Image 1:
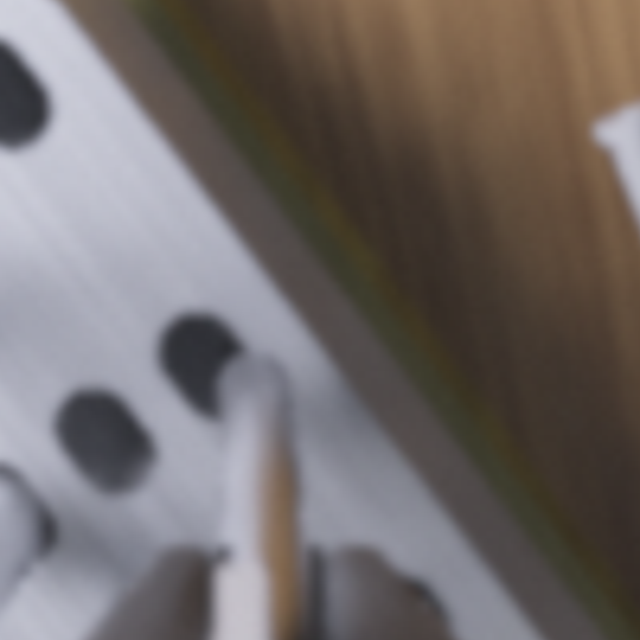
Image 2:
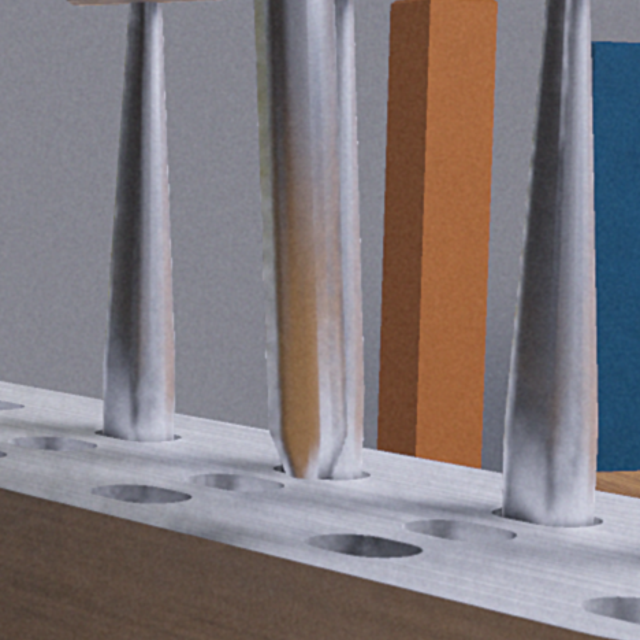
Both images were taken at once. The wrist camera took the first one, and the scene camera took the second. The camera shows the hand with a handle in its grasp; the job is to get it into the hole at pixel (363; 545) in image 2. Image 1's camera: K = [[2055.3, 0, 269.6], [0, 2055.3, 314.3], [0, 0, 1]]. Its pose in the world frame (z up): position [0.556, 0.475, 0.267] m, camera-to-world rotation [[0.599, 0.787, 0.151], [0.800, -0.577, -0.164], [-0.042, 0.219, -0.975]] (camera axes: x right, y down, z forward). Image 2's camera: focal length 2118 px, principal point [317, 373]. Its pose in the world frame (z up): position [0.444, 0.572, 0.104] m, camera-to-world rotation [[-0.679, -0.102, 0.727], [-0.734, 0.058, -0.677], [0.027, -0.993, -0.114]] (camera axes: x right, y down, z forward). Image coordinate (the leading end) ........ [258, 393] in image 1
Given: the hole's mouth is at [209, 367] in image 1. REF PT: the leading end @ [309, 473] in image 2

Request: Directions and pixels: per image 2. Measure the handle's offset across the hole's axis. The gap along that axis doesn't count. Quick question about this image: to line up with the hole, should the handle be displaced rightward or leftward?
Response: It should be displaced rightward.
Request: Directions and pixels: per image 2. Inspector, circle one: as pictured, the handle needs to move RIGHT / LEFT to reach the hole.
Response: Right
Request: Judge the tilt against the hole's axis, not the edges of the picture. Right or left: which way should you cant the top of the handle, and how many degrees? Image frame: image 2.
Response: Right, 3 degrees
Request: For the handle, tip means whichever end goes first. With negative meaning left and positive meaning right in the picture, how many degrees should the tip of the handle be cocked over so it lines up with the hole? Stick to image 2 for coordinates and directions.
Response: -3°
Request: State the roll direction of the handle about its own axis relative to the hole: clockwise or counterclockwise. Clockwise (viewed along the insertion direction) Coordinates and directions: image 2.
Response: Clockwise
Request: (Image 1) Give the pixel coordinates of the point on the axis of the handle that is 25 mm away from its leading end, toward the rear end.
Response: [261, 469]
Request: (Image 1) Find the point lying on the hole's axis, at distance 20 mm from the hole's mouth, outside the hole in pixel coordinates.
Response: [194, 419]
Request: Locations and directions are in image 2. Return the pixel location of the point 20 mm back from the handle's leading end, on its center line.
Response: [302, 264]
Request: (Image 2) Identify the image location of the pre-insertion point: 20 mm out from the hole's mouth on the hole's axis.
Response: [369, 337]
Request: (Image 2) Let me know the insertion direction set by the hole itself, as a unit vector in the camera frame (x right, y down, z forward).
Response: [-0.03, 0.99, 0.11]
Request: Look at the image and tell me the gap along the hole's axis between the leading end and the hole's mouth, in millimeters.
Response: 6.7
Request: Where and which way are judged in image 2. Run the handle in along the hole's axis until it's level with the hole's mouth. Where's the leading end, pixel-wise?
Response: [307, 543]
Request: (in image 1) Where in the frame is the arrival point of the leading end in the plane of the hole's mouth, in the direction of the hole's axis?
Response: [261, 376]
